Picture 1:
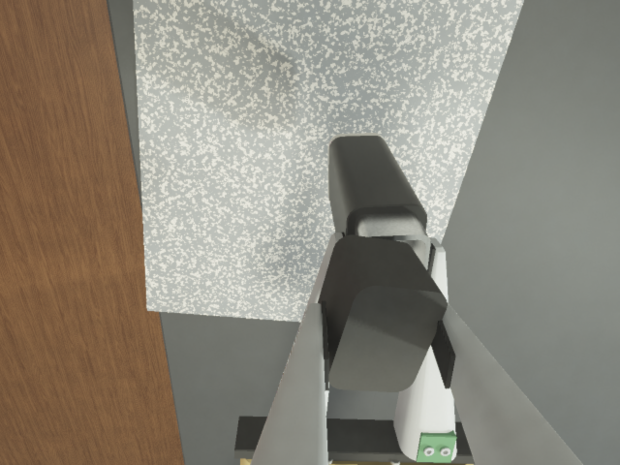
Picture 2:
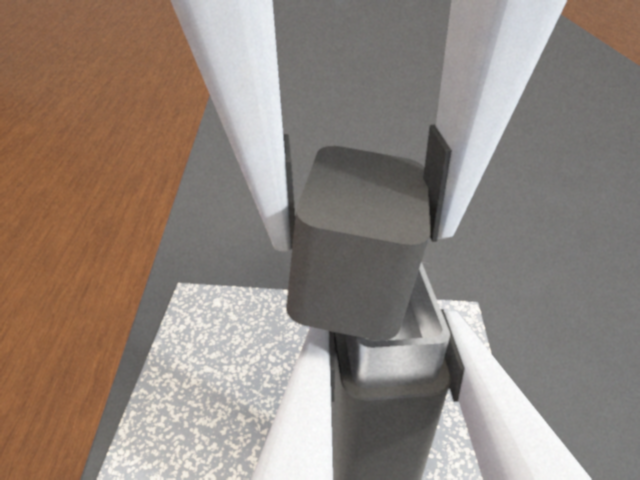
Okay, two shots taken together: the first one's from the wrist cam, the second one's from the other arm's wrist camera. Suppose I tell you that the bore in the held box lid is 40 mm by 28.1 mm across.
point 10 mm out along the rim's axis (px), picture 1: (398, 292)
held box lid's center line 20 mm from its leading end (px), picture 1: (376, 319)
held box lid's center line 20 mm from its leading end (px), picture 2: (359, 226)
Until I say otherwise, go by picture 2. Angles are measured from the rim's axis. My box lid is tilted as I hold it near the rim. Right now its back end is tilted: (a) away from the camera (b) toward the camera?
a
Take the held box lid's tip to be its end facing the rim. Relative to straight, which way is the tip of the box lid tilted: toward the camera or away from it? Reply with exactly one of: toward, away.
toward
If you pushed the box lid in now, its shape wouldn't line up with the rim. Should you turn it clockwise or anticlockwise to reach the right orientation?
Turn it anticlockwise.
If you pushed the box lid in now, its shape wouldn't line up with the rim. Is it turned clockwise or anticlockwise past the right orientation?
It's turned clockwise past it.
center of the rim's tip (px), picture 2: (391, 296)
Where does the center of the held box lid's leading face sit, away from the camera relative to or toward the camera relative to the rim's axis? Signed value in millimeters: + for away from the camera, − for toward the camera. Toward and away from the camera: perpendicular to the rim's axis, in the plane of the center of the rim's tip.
-2.4
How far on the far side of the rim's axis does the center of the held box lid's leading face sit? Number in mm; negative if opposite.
-2.4
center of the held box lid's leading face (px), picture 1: (362, 286)
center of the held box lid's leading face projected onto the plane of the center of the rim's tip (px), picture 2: (347, 296)
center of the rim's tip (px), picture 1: (393, 277)
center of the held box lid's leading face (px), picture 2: (348, 280)
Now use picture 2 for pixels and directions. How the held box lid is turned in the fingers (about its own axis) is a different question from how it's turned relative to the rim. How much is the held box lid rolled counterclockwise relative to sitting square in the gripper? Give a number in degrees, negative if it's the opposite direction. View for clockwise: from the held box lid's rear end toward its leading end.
-14.4
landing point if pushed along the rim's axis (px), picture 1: (359, 276)
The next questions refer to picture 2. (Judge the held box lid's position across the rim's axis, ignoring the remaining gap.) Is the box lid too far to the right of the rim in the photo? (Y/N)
N
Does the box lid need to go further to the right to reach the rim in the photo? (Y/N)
Y
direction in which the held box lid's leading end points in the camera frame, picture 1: [-0.15, -0.48, 0.87]
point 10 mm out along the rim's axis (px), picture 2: (395, 272)
